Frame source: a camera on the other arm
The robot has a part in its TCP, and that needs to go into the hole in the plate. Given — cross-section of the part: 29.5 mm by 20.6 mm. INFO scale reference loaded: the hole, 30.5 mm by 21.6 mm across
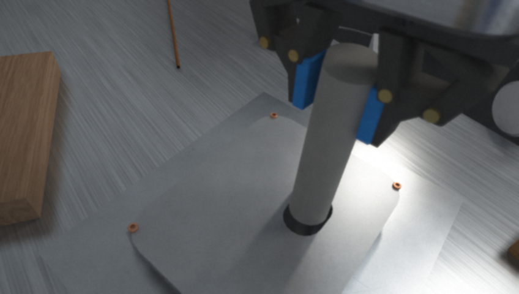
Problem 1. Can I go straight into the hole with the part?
No. Swing the part's back end 2° to the near side, pivoting on its bottom. Twist it 22° clockwise, as seen from its back end. Shift the part 6 mm to the near side. Then guide it straight in.
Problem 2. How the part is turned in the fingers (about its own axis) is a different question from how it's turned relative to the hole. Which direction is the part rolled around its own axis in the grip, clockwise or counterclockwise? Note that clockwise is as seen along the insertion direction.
Counterclockwise
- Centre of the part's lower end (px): (310, 201)
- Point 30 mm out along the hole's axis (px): (318, 176)
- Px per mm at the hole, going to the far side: 1.6
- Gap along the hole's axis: 1 mm
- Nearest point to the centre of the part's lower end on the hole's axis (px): (308, 210)
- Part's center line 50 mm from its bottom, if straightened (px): (329, 135)
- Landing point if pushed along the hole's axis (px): (309, 202)
